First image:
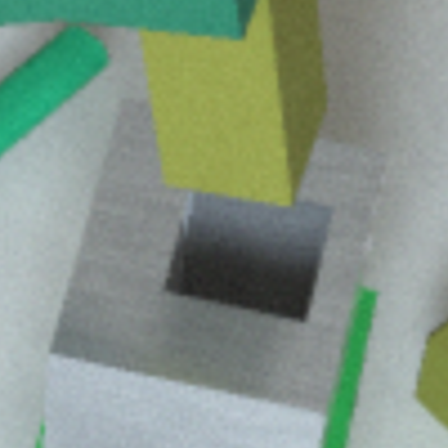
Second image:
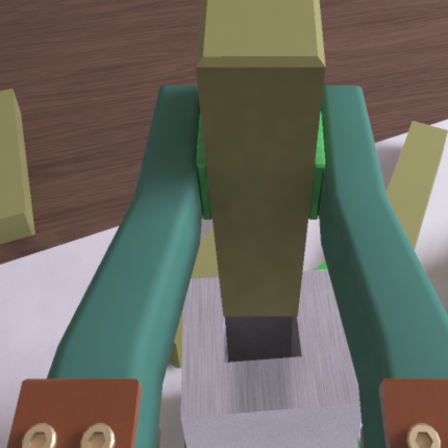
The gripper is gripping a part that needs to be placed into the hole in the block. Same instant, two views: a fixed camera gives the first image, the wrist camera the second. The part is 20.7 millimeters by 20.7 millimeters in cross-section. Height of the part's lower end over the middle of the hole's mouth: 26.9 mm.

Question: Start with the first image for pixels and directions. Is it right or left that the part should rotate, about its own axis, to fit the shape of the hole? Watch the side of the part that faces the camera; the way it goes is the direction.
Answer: right

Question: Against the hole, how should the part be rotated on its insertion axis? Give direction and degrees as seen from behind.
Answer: Anticlockwise 4°

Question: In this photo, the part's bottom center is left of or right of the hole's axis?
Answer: left

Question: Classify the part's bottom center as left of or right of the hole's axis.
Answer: left

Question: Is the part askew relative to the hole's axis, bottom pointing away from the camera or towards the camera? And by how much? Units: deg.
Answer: towards, 1°

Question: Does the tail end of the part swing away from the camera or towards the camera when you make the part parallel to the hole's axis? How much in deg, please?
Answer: towards, 1°

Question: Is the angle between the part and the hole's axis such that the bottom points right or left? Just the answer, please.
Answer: right

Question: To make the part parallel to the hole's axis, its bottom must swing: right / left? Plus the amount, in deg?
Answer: left, 9°
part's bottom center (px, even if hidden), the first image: [247, 149]
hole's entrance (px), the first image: [249, 248]
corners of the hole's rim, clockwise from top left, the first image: [193, 176], [334, 206], [306, 322], [162, 291]
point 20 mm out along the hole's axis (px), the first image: [259, 177]
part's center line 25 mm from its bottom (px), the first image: [233, 48]
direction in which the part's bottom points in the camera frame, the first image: [0.17, 0.59, 0.79]
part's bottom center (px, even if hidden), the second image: [260, 282]
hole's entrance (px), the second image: [260, 323]
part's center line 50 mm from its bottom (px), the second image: [260, 189]
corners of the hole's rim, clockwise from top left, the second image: [222, 293], [293, 288], [302, 356], [224, 362]
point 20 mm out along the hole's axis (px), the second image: [259, 287]
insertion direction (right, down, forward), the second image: [0.01, 0.78, 0.62]
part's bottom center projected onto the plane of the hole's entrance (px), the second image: [261, 331]
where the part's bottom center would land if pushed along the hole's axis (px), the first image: [233, 245]

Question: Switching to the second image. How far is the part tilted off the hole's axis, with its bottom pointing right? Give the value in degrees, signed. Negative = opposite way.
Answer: -1
